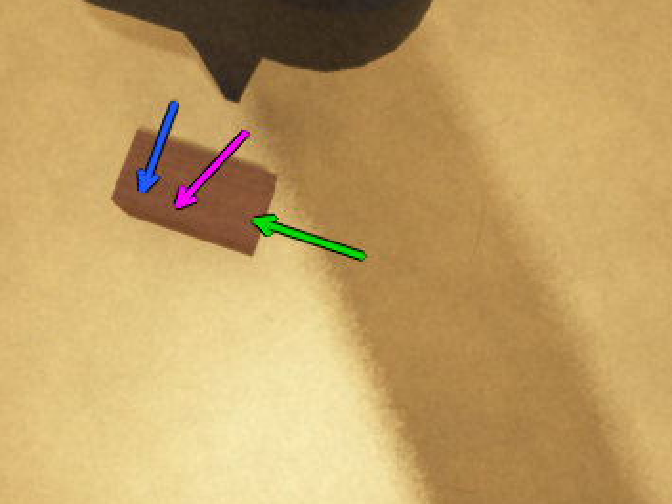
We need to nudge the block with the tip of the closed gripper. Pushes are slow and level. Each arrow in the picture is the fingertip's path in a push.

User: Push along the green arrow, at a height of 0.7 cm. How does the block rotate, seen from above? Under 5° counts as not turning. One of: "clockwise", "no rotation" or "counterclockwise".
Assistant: no rotation
